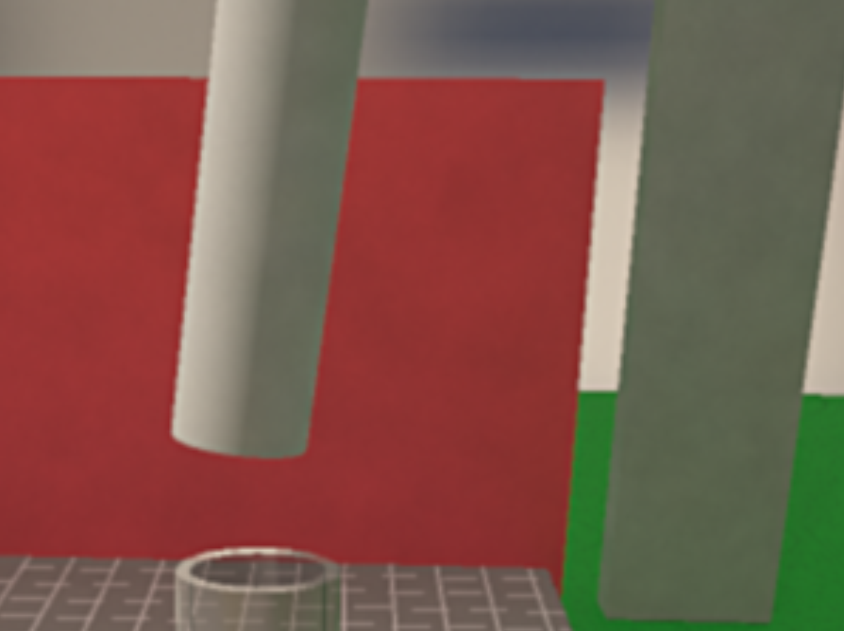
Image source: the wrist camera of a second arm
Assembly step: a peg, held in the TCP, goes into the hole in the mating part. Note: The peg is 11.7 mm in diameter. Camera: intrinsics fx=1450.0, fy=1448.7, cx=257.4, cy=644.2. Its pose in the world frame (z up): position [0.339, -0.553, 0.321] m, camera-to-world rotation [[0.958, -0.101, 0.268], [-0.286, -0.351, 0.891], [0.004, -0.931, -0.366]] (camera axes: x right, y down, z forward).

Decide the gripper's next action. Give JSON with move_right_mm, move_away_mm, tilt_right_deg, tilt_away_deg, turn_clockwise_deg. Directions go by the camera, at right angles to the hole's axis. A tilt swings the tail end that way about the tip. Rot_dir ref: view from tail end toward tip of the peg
{"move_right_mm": 1.6, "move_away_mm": 0.8, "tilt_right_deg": -7, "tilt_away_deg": 2, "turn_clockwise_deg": 0}

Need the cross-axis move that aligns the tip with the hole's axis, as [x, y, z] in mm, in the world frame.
[1.8, 0.3, 0.0]

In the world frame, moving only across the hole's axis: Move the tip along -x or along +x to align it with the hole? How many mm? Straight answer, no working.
1.8 mm +x

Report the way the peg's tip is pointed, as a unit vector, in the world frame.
[-0.12, 0.02, -0.99]
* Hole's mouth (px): [257, 569]
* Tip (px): [239, 440]
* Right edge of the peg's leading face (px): [306, 448]
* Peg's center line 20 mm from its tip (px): [268, 201]
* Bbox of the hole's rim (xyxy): [189, 552, 325, 587]
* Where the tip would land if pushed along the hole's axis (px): [239, 571]
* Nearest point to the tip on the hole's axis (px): [257, 439]
